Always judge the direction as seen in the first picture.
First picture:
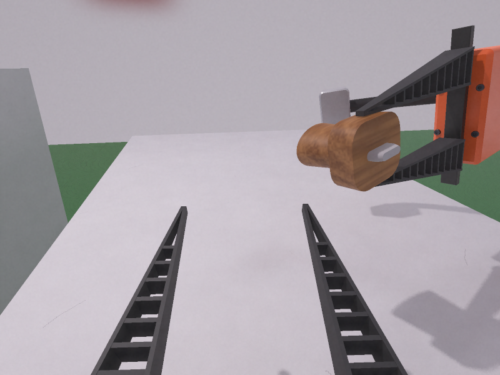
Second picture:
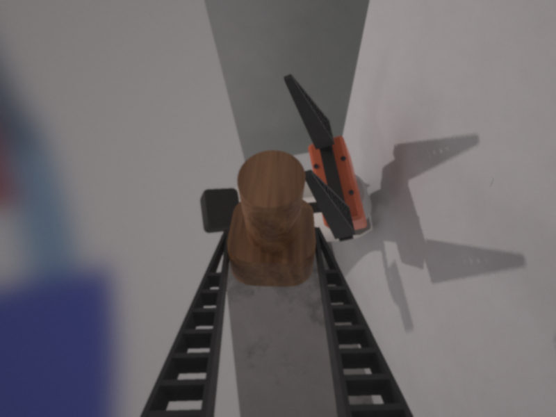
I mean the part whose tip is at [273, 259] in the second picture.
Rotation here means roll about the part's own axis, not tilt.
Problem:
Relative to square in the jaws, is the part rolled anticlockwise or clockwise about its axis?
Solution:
Anticlockwise
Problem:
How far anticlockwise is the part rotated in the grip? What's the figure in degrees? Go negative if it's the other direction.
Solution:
+3
